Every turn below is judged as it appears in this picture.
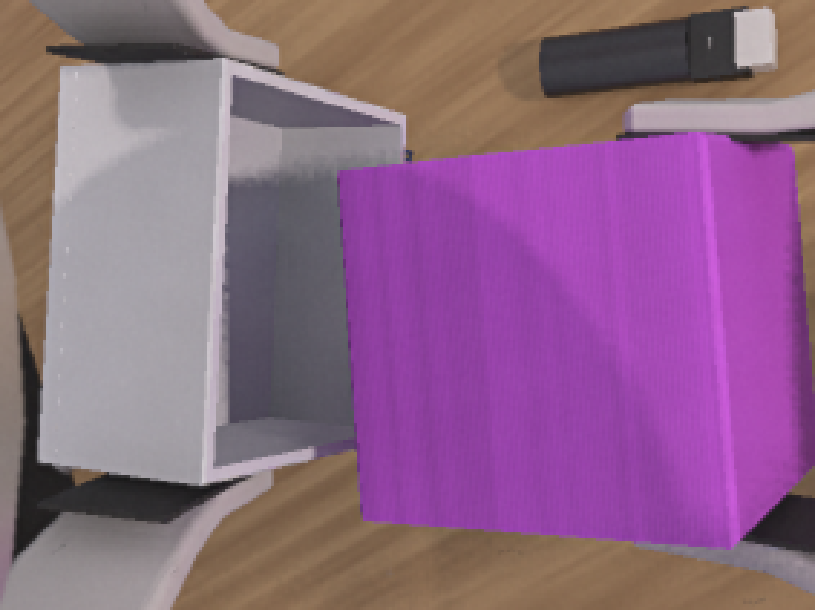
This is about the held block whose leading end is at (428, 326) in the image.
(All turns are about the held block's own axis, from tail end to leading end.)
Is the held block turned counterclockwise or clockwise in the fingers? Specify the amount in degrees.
6° clockwise
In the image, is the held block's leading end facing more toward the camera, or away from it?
Away
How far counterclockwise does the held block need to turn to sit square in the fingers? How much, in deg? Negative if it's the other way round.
+6
